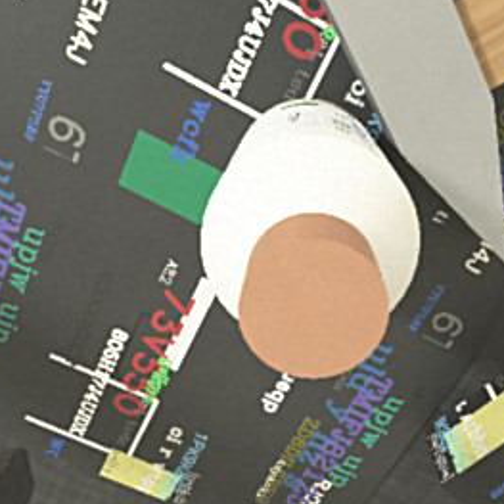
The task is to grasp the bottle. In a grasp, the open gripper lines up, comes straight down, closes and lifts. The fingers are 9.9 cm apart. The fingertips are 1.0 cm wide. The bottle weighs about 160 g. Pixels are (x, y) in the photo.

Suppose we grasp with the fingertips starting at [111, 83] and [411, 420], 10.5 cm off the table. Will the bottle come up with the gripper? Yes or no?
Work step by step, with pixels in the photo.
Way in: clear.
The fingers overlap it by 2.1 cm from their tips.
Width at the pads: 2.8 cm
Once gripped, the pads press on it about 20° from head-on.
Weight: about 160 g
Center of mass: [308, 211], 0.5 cm horizontally from the middle of where it's gripped
The pads can hold that.
Answer: Yes
